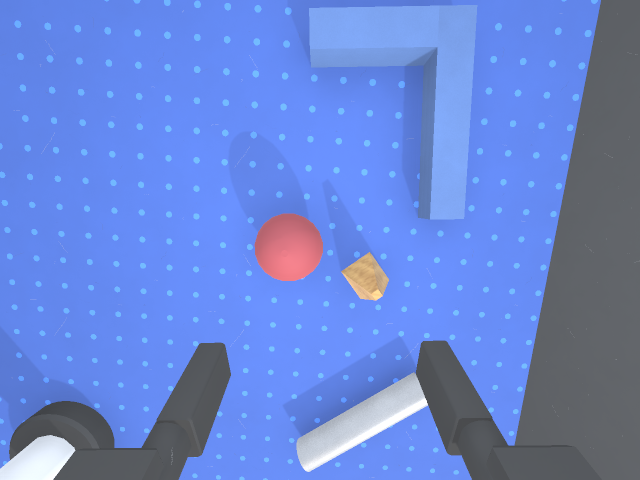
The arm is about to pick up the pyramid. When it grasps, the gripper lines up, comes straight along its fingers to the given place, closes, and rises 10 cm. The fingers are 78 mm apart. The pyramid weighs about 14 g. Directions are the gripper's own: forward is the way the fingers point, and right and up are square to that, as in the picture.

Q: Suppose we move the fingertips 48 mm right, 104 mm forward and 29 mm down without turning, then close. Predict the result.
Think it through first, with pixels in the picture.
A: Open fingertips: (332, 283) and (428, 282)
Their height above the table: 35 mm
Way in: clear.
The fingers overlap it by 20 mm from their tips.
Width at the pads: 22 mm
Once gripped, the pads press on it about 20° from head-on.
Weight: about 14 g
Center of mass: (368, 280)
The pads can hold that.
Answer: It's held firmly, and lifts cleanly.

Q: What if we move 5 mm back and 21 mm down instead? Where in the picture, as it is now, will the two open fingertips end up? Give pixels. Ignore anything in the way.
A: (232, 403) and (415, 402)

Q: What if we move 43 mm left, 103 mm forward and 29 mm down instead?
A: (221, 284) and (317, 283)

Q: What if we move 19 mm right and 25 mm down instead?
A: (279, 400) and (453, 399)

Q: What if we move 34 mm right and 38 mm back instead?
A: (305, 469) and (587, 467)

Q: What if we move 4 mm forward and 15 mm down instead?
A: (236, 377) and (410, 376)

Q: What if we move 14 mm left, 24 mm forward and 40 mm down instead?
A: (228, 377) and (368, 376)

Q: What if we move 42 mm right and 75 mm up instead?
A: (331, 172) and (592, 168)

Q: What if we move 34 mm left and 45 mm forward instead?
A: (194, 296) and (330, 294)
